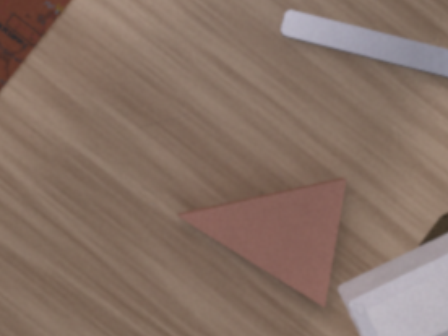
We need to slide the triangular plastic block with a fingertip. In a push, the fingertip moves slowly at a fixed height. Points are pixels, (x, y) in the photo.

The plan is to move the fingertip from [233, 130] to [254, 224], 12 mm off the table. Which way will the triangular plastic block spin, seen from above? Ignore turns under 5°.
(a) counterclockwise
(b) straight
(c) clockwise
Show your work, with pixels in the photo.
In the photo, it goes mostly down.
The center of mass is at [281, 232].
The push's line passes left of the center of mass.
Pushing down, left of the center of mass, turns it counterclockwise.
Answer: a
